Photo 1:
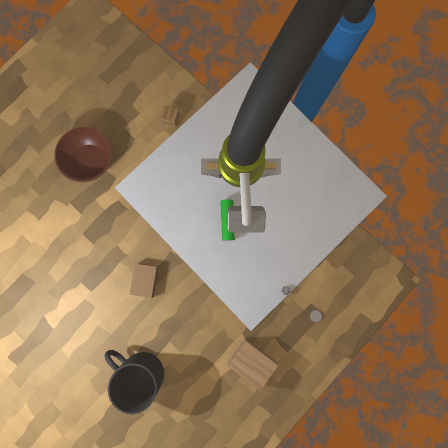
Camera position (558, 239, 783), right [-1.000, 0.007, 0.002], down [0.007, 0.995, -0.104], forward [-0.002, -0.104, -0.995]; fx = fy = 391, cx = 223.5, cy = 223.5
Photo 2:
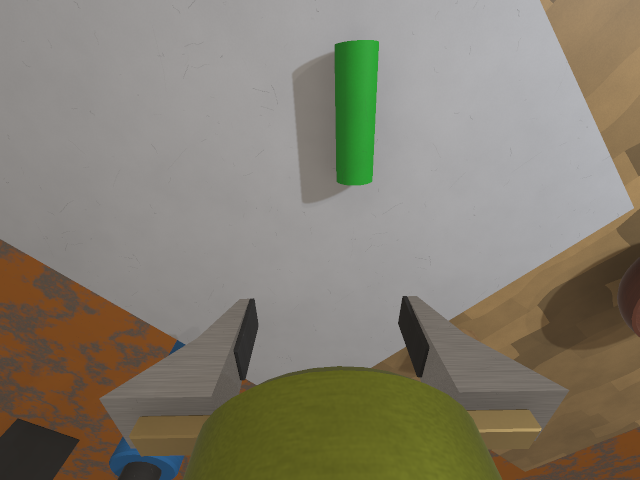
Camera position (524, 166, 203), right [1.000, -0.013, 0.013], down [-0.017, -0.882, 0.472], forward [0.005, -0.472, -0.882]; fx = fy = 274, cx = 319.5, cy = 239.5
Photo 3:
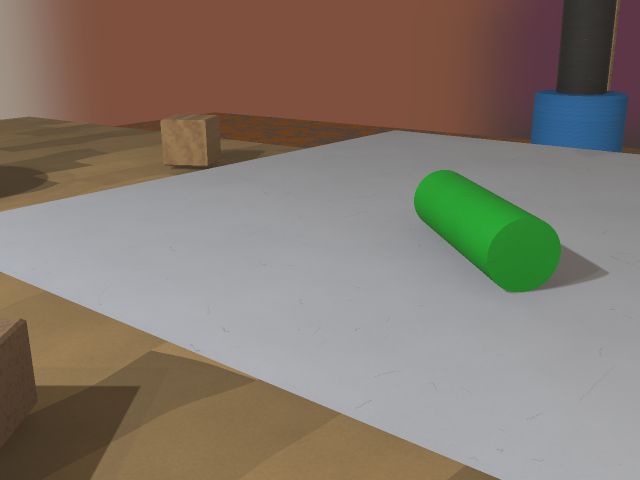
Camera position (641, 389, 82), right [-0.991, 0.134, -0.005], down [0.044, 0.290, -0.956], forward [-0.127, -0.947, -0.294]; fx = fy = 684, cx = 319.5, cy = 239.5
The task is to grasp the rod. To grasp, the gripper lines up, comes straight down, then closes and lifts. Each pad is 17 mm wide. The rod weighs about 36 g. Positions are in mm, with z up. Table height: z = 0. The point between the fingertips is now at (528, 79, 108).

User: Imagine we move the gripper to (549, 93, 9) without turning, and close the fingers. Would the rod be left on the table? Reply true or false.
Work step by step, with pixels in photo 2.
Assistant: Open fingertips: (307, 204) and (394, 203)
Their height above the table: 9 mm
Way in: clear.
Between the pads: nothing. They close 10 mm to the side of it.
Answer: true
